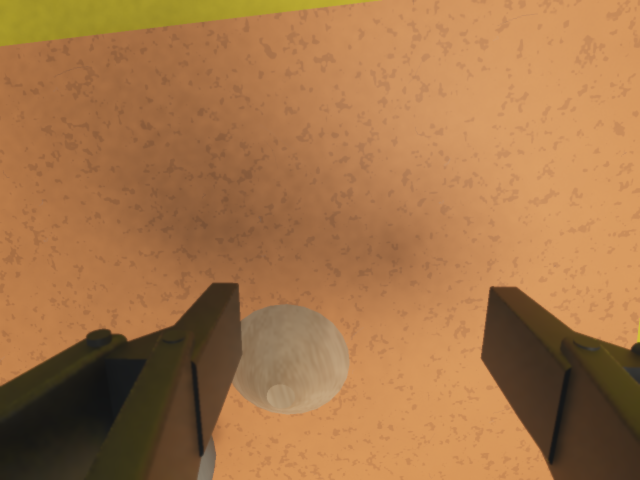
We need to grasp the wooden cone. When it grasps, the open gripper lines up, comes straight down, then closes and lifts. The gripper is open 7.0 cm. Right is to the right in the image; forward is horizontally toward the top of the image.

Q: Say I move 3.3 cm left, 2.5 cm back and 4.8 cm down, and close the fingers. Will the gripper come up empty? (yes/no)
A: yes

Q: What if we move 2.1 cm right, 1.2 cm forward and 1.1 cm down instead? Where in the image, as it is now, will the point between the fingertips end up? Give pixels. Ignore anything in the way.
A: (429, 268)

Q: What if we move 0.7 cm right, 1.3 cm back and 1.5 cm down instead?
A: (379, 336)

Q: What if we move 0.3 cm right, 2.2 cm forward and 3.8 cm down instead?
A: (365, 217)

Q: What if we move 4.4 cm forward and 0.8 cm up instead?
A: (369, 172)

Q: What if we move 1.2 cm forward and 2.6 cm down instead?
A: (357, 253)

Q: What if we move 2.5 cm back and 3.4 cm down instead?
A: (353, 339)
